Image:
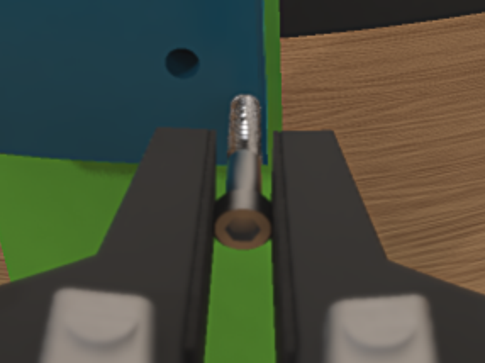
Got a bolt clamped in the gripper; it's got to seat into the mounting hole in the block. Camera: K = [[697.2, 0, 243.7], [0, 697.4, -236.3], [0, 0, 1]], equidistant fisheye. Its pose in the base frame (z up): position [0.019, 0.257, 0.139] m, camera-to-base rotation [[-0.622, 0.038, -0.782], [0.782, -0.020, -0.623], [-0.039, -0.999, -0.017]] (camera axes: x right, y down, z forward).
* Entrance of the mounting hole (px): (182, 63)
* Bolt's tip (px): (245, 106)
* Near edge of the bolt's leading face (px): (247, 93)
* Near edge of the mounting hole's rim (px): (184, 48)
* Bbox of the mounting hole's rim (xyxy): [165, 48, 199, 78]
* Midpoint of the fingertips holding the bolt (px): (243, 175)
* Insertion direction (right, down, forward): [0.03, -0.02, 1.00]
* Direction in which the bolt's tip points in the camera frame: [0.01, 0.01, 1.00]
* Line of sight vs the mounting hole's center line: 27°
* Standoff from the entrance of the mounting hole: 4 mm
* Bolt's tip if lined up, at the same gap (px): (178, 77)
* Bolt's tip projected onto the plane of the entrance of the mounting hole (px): (246, 91)
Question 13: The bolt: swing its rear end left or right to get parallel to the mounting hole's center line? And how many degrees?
Left, 1°
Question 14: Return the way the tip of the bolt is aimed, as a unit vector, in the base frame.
[-0.79, -0.62, -0.03]
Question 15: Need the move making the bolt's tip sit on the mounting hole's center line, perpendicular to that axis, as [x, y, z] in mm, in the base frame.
[5.1, -6.9, 4.6]
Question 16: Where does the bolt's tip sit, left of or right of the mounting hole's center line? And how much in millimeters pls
Right, 9 mm
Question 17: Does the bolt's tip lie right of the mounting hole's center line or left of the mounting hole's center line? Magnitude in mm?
Right, 9 mm
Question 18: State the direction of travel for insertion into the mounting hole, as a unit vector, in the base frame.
[-0.80, -0.60, 0.00]
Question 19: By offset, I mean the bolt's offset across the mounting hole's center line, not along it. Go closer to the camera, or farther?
Closer.
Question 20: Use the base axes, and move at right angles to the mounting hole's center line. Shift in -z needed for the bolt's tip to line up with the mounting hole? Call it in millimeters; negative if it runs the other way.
-5
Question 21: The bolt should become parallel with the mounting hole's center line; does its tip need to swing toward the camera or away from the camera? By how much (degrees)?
Toward, 2°
